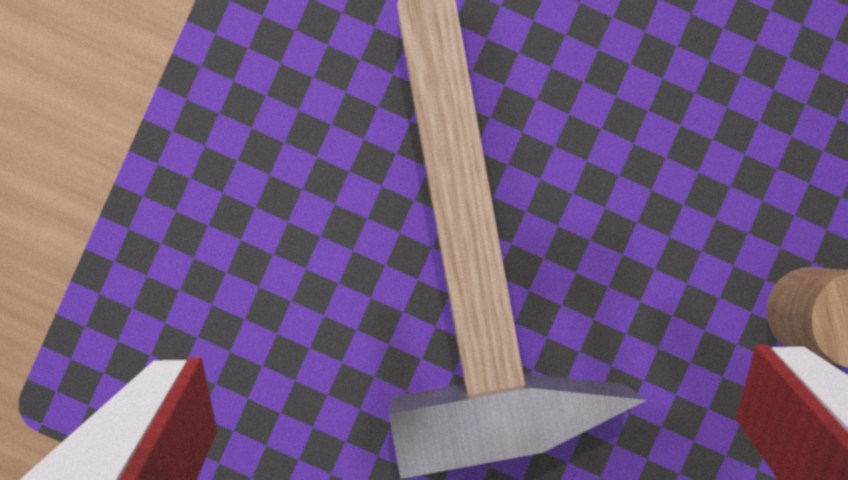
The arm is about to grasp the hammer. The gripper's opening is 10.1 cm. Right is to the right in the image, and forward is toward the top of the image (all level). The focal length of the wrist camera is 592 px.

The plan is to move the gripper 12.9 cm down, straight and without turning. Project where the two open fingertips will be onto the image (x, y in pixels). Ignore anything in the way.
[322, 310] and [571, 305]

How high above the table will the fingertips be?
0.9 cm

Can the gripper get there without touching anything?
Yes

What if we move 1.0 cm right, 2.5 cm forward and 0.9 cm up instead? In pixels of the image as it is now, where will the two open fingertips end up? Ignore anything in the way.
[250, 261] and [826, 249]
